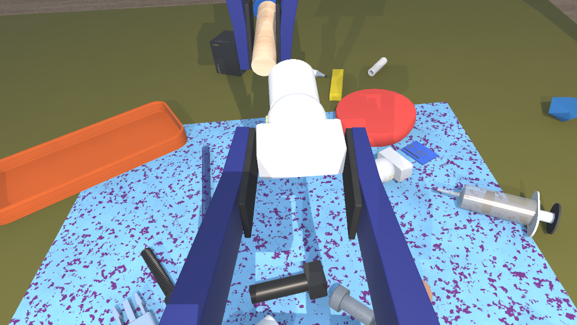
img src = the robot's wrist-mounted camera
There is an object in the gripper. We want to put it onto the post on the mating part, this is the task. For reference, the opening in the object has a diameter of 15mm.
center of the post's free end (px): (263, 66)
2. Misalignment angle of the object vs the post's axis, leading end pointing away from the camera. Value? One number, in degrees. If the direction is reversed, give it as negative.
-0.6
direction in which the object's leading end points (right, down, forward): [-0.07, -0.79, 0.61]
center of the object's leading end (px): (291, 78)
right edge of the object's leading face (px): (314, 78)
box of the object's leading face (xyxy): [268, 58, 314, 96]
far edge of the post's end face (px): (263, 76)
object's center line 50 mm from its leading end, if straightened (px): (291, 158)
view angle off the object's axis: 39.2 degrees
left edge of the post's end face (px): (251, 65)
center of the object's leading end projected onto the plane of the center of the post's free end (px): (291, 44)
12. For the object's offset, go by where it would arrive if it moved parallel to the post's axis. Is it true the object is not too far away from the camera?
Yes
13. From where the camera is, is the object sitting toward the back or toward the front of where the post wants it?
front
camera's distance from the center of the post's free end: 21.1 cm
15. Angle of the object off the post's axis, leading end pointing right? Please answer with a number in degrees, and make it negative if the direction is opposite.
-4.5
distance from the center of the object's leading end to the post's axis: 21.0 mm
